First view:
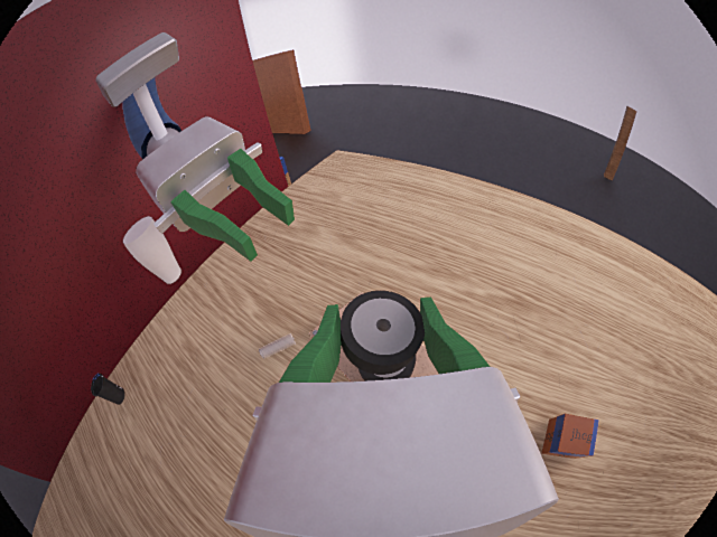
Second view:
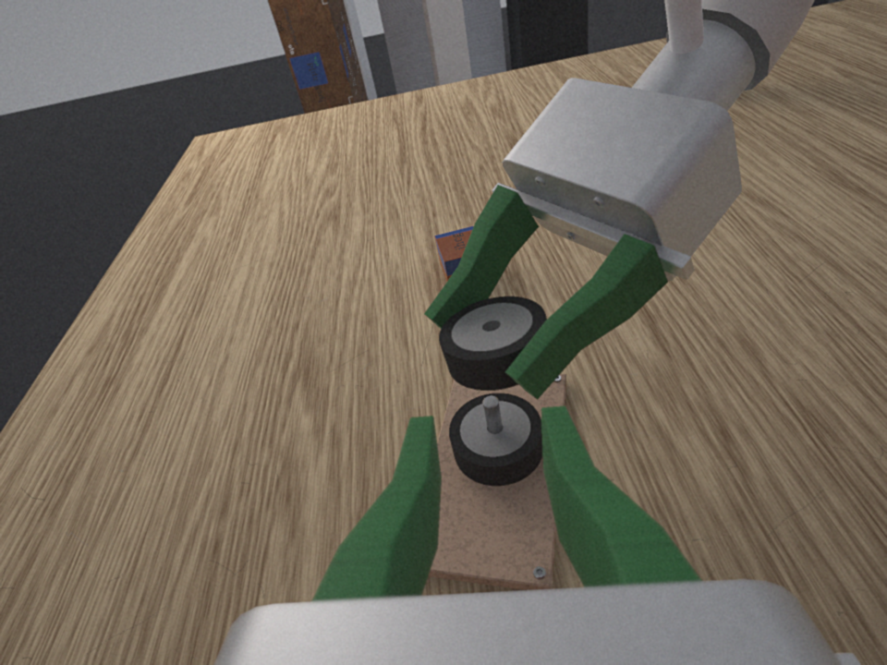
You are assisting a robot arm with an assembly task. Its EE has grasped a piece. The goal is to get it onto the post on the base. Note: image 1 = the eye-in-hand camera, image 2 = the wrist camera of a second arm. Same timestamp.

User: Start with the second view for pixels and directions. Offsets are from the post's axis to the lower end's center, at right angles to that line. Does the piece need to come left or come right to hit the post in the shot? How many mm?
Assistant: Left, 7.7 mm
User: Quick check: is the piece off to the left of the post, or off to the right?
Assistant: It's off to the right.
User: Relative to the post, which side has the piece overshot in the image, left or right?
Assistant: Right
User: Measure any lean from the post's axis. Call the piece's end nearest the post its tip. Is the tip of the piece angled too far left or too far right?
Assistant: Too far right
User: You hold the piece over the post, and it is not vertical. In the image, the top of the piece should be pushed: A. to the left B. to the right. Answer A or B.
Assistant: B
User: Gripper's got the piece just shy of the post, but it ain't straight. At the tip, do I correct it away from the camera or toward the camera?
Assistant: Away
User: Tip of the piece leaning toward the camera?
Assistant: Yes
